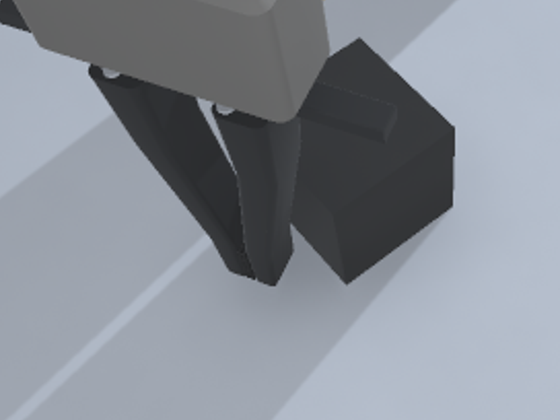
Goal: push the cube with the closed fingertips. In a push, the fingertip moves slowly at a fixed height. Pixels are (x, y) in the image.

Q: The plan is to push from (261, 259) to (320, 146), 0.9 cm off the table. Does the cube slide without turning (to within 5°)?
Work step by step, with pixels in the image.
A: In the image, it goes mostly up.
The center of mass is at (352, 163). Projected to the push's height, it's at (356, 188).
The push's line passes left of the center of mass.
Pushing up, left of the center of mass, turns it clockwise.
Answer: No
